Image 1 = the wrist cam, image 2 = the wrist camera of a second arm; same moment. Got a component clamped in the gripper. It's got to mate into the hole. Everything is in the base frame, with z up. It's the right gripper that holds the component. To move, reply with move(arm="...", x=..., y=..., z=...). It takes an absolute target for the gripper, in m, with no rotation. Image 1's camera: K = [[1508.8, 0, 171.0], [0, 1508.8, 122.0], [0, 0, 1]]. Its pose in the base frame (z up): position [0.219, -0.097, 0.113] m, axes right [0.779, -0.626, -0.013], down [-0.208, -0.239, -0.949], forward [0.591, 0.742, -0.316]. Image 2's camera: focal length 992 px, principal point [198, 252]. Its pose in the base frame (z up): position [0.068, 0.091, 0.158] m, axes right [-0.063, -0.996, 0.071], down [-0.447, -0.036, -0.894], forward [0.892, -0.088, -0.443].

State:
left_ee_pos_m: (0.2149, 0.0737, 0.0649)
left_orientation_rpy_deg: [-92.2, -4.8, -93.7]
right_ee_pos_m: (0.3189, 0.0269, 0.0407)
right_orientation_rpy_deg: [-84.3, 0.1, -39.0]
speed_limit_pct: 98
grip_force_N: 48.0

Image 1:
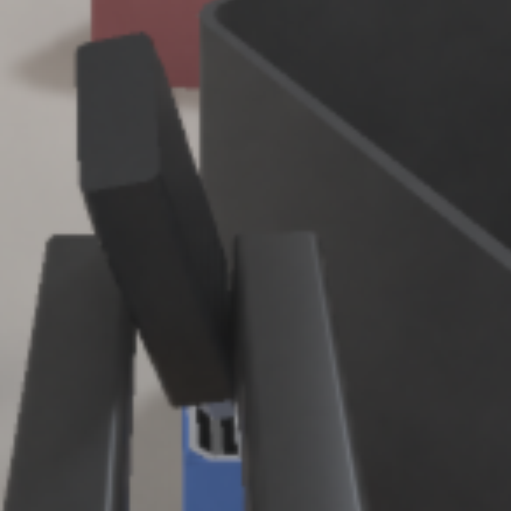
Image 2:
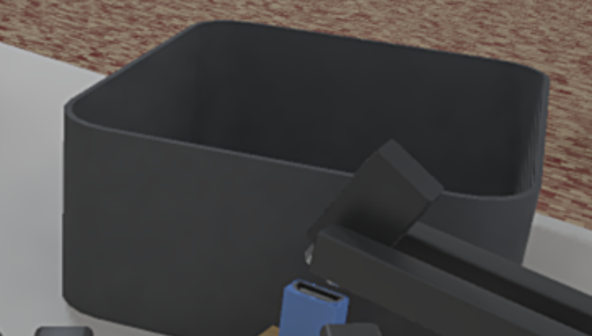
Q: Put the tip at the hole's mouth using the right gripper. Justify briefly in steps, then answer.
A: Now at (0.3189, 0.0269, 0.0407)
Move by (0.0007, 0.0004, -0.0083)
x: 0.3189 + 0.0007 = 0.3196
y: 0.0269 + 0.0004 = 0.0273
z: 0.0407 - 0.0083 = 0.0324
Answer: move(arm="right", x=0.3196, y=0.0273, z=0.0324)

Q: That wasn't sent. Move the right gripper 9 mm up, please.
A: move(arm="right", x=0.3189, y=0.0269, z=0.0497)
